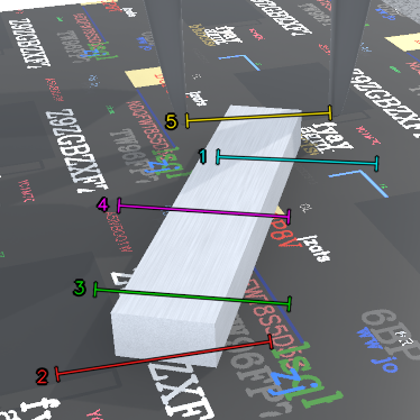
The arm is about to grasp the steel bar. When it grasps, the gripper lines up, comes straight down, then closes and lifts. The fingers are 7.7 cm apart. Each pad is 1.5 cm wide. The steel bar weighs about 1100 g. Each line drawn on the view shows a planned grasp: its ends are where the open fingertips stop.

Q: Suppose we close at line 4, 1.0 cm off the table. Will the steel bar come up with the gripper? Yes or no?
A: Yes
